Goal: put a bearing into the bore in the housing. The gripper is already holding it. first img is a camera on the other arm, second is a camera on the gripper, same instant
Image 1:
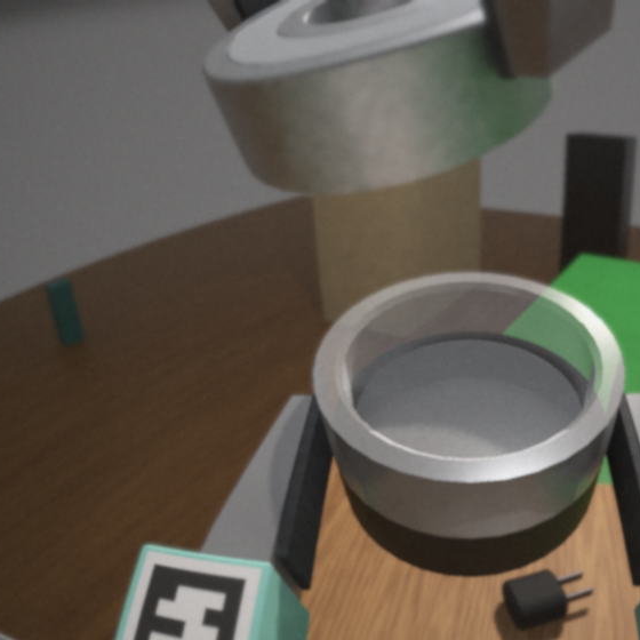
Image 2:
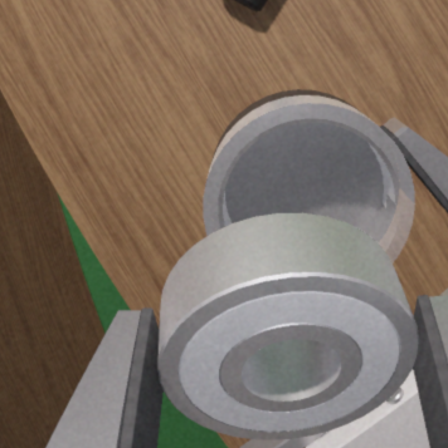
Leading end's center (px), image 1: (393, 96)
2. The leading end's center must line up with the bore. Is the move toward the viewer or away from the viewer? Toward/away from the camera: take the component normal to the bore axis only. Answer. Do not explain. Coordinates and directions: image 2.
Toward
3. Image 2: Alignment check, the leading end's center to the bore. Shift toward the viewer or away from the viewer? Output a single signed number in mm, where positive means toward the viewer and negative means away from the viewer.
2
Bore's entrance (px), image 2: (310, 210)
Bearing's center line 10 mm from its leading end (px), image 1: (371, 10)
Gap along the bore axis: 33 mm
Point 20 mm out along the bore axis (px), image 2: (323, 249)
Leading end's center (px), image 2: (281, 310)
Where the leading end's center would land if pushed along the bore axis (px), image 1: (410, 342)
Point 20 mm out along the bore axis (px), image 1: (468, 216)
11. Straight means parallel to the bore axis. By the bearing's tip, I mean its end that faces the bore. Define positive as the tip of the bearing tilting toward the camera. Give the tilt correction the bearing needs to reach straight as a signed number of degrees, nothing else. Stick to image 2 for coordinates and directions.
-18
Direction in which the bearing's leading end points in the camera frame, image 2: [-0.14, -0.61, 0.78]
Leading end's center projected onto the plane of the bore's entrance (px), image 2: (271, 228)
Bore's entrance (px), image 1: (468, 353)
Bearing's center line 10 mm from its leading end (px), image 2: (290, 364)
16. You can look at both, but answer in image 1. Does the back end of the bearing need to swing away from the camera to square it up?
Yes
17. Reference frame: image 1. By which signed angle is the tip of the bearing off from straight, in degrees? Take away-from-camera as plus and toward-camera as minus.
+15°
